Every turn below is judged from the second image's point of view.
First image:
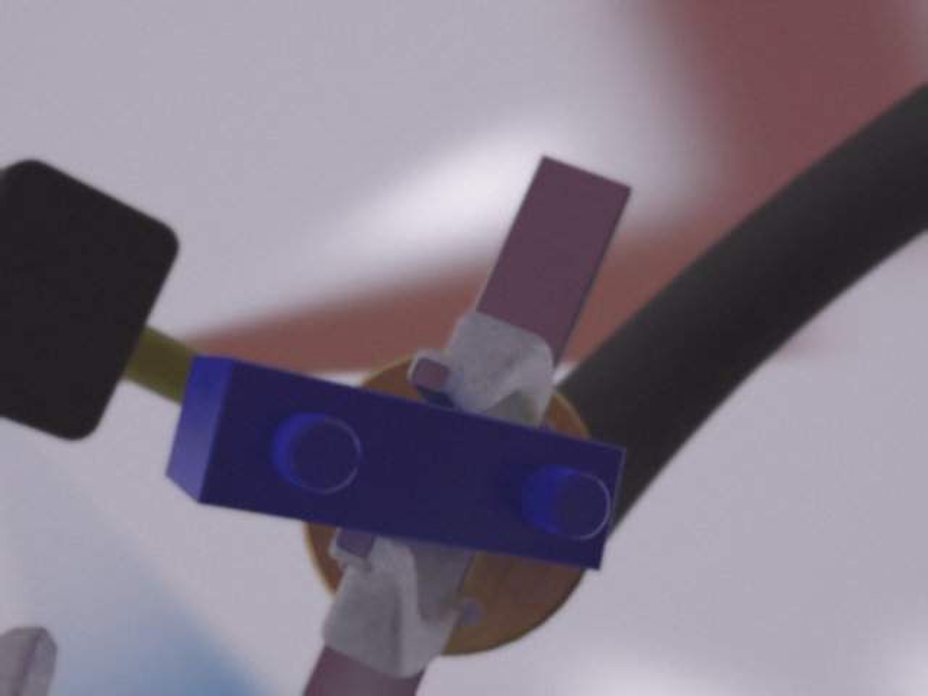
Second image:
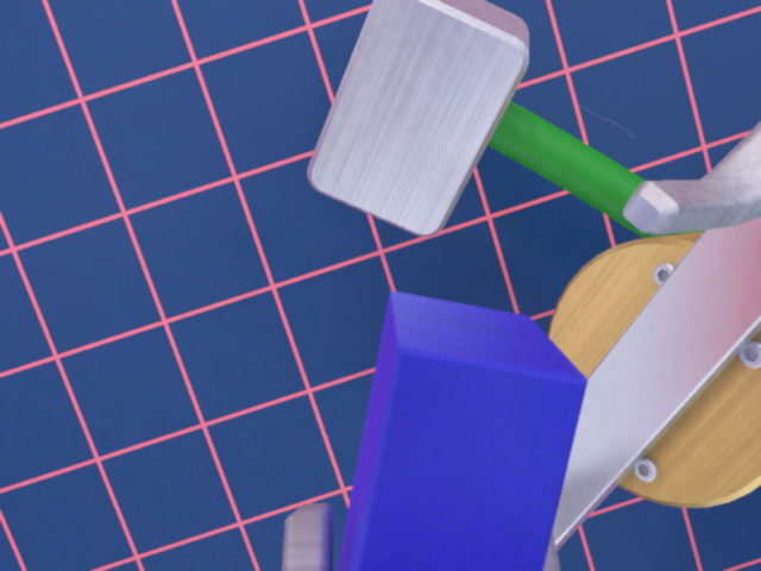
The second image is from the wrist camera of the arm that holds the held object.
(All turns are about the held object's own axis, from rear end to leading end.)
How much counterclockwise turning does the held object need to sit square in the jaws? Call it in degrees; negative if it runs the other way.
13
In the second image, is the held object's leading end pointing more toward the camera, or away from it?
Away
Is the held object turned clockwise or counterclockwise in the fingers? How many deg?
Clockwise, 13°
